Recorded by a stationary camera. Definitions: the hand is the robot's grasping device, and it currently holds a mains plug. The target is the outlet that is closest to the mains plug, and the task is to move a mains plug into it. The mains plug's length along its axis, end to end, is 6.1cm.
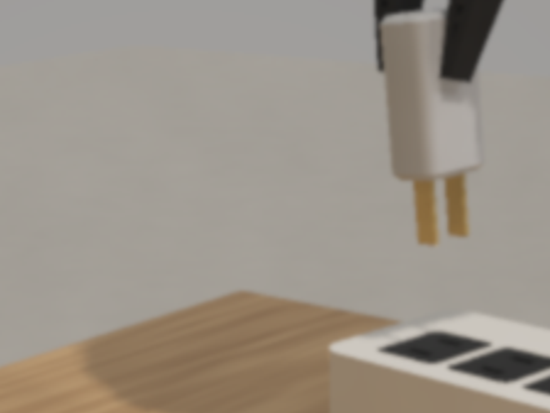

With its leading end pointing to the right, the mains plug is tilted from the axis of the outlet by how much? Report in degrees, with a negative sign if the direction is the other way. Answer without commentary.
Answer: 5

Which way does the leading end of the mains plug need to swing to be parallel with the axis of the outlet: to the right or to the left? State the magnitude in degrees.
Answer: left, 5°

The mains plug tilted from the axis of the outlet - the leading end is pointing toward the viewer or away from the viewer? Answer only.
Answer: toward

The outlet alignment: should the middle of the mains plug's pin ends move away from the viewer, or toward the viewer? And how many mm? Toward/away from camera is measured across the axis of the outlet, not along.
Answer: Unclear from this view: somewhere between 9.0 mm toward and 2.0 mm away. A closer look or another angle would help.
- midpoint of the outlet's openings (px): (434, 346)
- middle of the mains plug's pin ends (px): (443, 240)
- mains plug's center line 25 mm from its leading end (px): (437, 148)
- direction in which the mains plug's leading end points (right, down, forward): [0.11, 0.96, 0.25]
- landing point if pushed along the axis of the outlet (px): (442, 344)
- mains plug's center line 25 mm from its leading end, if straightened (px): (445, 149)
